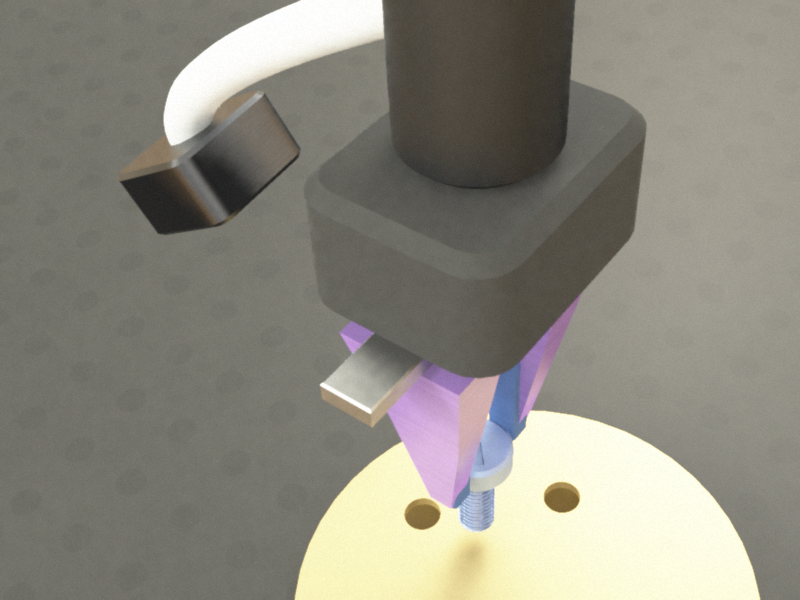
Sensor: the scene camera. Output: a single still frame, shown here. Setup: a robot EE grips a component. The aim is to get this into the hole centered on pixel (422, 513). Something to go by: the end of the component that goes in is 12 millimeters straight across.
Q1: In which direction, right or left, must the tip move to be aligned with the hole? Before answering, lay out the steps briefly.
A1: Tip at (476, 517), hole at (422, 513)
Gap along the axis ≈ 8.1 mm
Pushed straight in, it lands at (477, 530)
Its miss has a component of 52.9 px right
Scale that way ≈ 3.0 px/mm
Offset = 52.9 / 3.0 = 17.6 mm
=> left
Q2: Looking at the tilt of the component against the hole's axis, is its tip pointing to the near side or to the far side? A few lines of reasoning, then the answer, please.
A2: If it were straight, the component would be seen about 31° from end-on
It's seen about 35° from end-on
Its back end leans 35 - 31 = 4° to the far side, so its tip points to the near side
=> near side
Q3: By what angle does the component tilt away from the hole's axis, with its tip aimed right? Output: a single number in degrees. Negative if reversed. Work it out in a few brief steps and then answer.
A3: Tip at (476, 517)
30 mm back along its center line: (476, 461)
If it were straight, that would be at (472, 465)
The difference has a component of 4.7 px right
At about 3.26 px/mm, that's 4.7 / 3.26 = 1.4 mm
Its back end leans asin(1.4 / 30) = 3° that way, so its tip points left
=> -3
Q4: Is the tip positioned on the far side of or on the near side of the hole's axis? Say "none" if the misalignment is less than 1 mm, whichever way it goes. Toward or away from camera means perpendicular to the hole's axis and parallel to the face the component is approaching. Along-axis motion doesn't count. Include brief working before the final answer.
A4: Tip at (476, 517), hole at (422, 513)
Gap along the axis ≈ 8.1 mm
Pushed straight in, it lands at (477, 530)
Its miss has a component of 23.3 px to the near side
Scale that way ≈ 2.61 px/mm
Offset = 23.3 / 2.61 = 8.9 mm
=> near side
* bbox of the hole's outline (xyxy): [404, 498, 440, 529]
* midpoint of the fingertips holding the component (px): (479, 459)
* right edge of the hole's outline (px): (440, 511)
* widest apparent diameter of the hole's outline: 37 px
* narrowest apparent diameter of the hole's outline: 32 px
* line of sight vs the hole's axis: 32°
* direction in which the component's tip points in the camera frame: [0.05, 0.71, 0.70]
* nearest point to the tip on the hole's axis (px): (420, 500)
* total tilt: 4°
